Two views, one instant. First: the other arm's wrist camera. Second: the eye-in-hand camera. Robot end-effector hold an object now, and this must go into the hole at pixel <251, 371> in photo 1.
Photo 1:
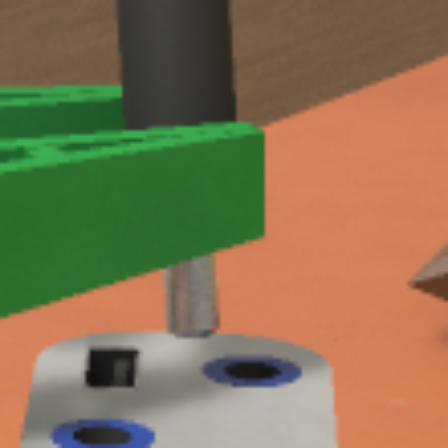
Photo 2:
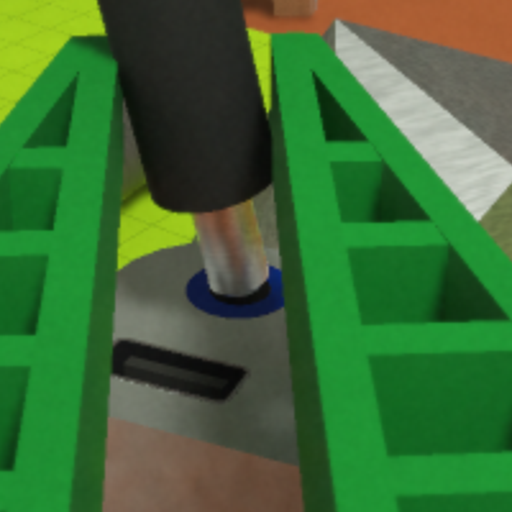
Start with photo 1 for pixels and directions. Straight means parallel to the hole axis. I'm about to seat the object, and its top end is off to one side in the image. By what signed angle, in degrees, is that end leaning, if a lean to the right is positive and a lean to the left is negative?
-5.2°
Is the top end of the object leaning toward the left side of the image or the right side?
Left side
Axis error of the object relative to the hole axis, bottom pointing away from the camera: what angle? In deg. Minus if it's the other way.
-10.9
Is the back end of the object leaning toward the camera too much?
No
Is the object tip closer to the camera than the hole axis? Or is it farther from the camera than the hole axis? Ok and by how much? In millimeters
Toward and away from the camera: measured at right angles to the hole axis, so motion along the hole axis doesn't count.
2.9 mm closer
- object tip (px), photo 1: (193, 336)
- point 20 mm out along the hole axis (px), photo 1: (258, 185)
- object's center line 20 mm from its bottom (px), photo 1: (181, 141)
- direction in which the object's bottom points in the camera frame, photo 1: [0.07, 0.98, 0.16]
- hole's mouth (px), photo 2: (240, 289)
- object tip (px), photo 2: (241, 285)
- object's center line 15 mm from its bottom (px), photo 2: (204, 139)
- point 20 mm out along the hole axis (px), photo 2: (239, 98)
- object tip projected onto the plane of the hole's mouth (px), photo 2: (241, 328)
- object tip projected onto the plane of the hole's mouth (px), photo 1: (192, 378)
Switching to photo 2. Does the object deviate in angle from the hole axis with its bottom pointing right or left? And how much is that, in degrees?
12.0 deg right
